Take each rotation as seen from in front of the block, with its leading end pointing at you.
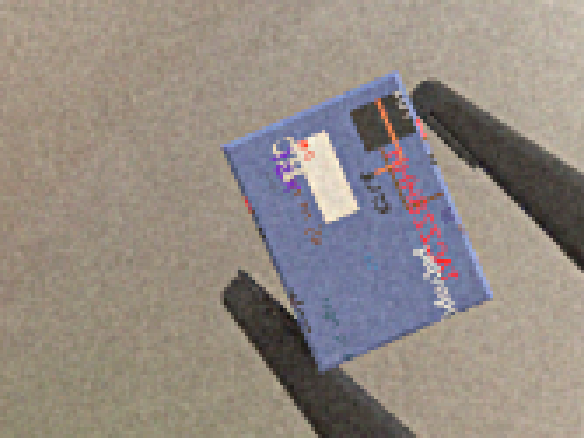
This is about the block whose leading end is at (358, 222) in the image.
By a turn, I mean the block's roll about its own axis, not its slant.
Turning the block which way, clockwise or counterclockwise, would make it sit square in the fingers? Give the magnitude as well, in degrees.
23° counterclockwise

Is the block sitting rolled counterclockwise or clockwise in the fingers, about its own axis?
clockwise
